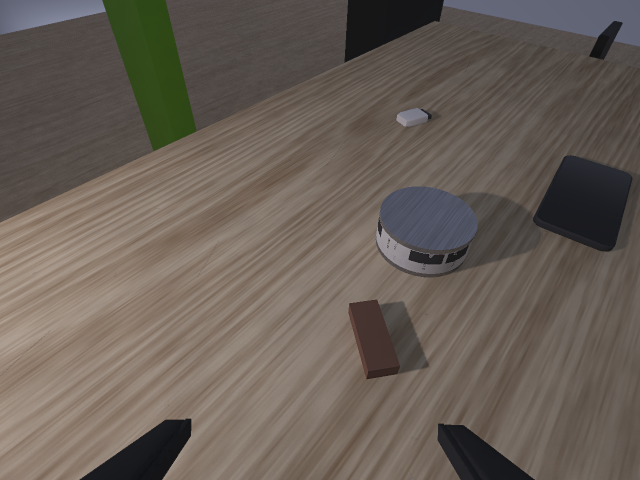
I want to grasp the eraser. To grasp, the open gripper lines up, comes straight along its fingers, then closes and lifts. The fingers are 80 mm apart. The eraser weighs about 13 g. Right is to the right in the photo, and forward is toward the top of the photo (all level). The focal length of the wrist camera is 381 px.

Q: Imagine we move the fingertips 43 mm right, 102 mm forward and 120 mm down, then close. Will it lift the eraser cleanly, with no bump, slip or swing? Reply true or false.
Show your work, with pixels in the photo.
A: Open fingertips: [319, 339] and [427, 342]
Their height above the table: 7 mm
Way in: clear.
The fingers overlap it by 10 mm from their tips.
Width at the pads: 24 mm
Once gripped, the pads press on it about 10° from head-on.
Weight: about 13 g
Center of mass: [372, 337]
The pads can hold that.
Answer: true
